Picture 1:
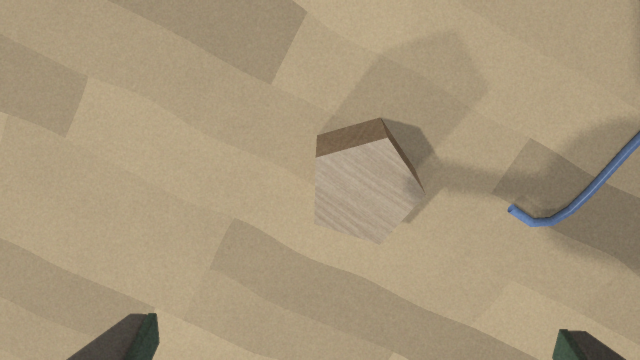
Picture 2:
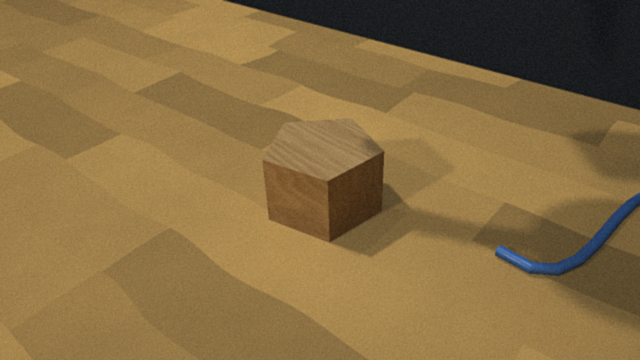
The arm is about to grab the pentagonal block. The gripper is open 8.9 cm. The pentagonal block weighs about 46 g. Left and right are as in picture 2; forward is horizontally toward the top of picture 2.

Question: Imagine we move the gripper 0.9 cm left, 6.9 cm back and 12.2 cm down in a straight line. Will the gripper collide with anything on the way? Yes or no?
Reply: No
